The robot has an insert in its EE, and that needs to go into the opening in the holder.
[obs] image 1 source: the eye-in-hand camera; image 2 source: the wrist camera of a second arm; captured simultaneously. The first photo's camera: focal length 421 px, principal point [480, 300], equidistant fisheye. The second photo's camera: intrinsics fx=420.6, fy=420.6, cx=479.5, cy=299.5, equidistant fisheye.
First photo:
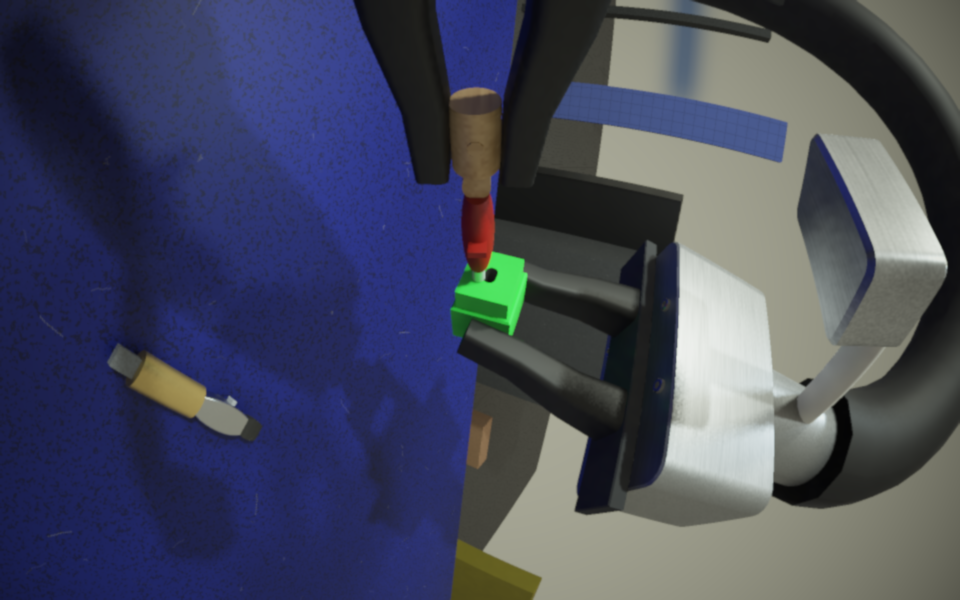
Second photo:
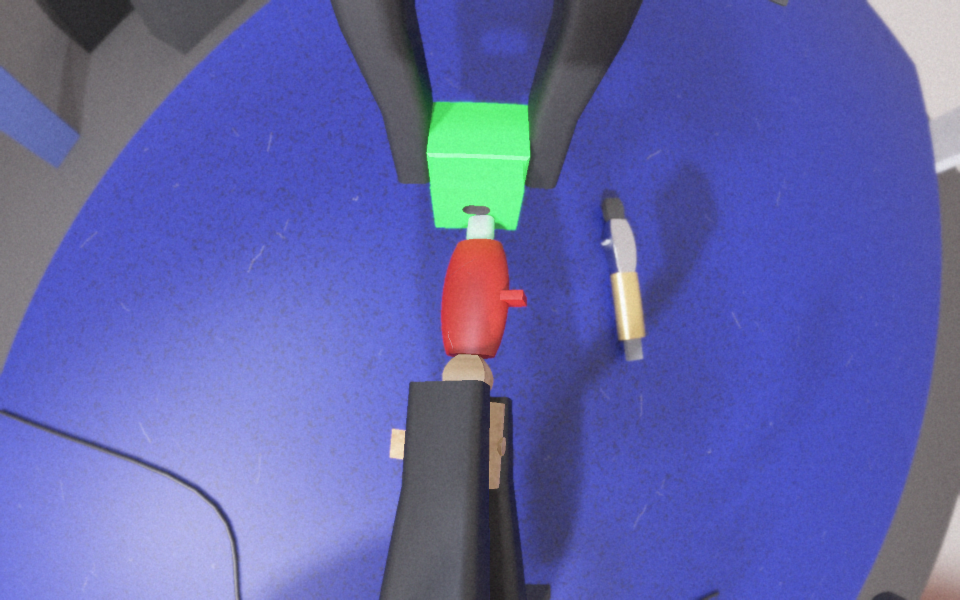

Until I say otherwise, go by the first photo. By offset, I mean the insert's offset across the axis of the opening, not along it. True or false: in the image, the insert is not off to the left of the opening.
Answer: False
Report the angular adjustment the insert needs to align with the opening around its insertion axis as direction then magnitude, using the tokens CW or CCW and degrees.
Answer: CW 17
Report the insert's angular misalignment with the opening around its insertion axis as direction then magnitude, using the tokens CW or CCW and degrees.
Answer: CCW 17
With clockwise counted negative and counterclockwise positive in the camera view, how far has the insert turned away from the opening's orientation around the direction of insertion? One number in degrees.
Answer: +17°
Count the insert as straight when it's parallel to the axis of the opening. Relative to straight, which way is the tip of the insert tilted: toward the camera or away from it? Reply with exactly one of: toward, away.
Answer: toward
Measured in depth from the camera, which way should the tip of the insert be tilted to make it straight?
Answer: Away from the camera
